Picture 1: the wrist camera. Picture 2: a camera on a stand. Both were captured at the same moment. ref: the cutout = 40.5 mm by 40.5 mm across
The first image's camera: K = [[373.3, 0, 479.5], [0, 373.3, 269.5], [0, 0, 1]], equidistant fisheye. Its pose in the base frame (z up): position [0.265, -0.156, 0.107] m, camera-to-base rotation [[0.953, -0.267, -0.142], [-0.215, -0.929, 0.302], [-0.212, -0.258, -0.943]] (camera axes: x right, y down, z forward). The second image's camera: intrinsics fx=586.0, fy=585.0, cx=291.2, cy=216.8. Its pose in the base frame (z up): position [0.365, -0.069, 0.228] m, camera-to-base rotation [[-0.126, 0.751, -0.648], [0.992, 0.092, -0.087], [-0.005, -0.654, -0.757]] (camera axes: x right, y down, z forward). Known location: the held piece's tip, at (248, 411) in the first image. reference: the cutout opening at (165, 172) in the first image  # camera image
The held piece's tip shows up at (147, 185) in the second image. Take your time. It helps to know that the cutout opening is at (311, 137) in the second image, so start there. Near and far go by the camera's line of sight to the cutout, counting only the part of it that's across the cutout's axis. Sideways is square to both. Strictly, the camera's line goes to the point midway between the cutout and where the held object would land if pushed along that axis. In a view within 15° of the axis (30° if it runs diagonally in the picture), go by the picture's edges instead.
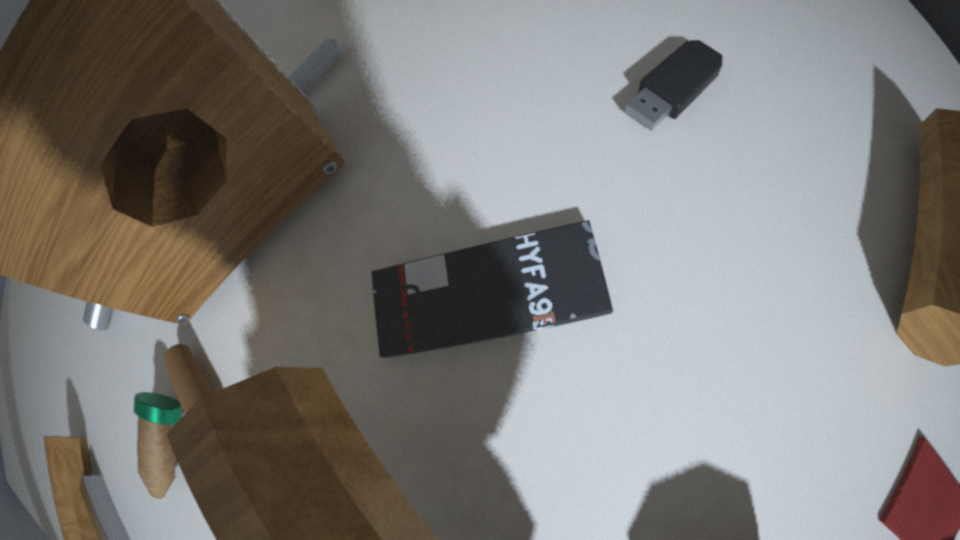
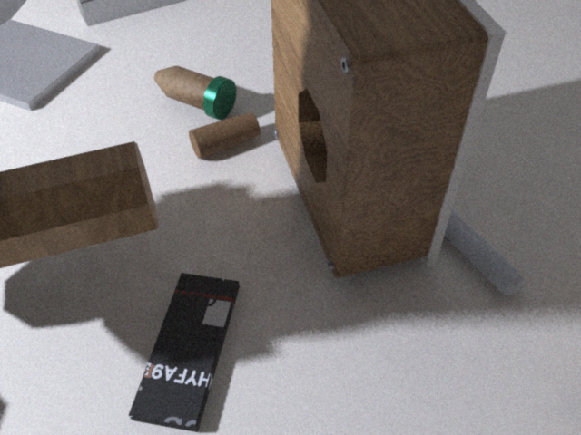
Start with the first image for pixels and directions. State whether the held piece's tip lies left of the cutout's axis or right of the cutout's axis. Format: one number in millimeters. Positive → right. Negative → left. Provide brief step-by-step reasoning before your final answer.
Leading end at (248, 411), cutout at (165, 172)
Gap along the axis ≈ 72.9 mm
Pushed straight in, it lands at (187, 196)
Its miss has a component of 18.8 px right
Scale that way ≈ 2.97 px/mm
Offset = 18.8 / 2.97 = 6.3 mm
Answer: 6.3
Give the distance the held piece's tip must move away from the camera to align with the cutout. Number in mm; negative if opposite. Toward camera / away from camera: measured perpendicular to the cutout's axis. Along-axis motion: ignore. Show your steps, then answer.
The first image: leading end at (248, 411), cutout at (165, 172)
The second image: leading end at (147, 185), cutout at (311, 137)
Let g be the gap along the axis, d the offset away from the first image's camera, and s the offset to the right in the first image
s ≈ 6.3 mm
In the first image it looks 51.3 mm out along the axis: 0.59 g + 0.81 d - 0.03 s = 51.3
In the second image it looks 73.3 mm out along the axis: 0.97 g + 0.24 d = 73.3
Solving: g = 73.0 mm, d = 10.4 mm
Answer: -10.4
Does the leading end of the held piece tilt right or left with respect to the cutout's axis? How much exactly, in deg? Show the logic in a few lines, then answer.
Leading end at (248, 411)
30 mm back along its center line: (318, 533)
If it were straight, that would be at (315, 535)
The difference has a component of 4.5 px right
At about 4.52 px/mm, that's 4.5 / 4.52 = 1.0 mm
Its rear end leans asin(1.0 / 30) = 2° that way, so its leading end points left
Answer: 2 deg left
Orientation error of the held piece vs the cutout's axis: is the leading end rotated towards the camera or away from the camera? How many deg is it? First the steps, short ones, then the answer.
If it were straight, the held piece would be seen about 71° from end-on
It's seen about 73° from end-on
Its rear end leans 73 - 71 = 2° away from the camera, so its leading end points towards the camera
Answer: 2 deg towards
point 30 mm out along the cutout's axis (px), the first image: (173, 244)
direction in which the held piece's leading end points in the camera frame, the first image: [-0.59, -0.75, 0.30]
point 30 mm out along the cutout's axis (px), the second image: (244, 150)
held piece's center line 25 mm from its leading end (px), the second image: (88, 199)
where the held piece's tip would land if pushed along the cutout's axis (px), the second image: (308, 152)
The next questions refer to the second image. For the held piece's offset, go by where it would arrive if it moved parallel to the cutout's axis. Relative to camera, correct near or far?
Near
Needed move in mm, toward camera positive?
10.7 mm
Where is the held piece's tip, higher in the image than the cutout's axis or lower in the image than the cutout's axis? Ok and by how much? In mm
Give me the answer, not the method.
6.3 mm lower
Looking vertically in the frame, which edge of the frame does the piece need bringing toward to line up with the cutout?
The top edge
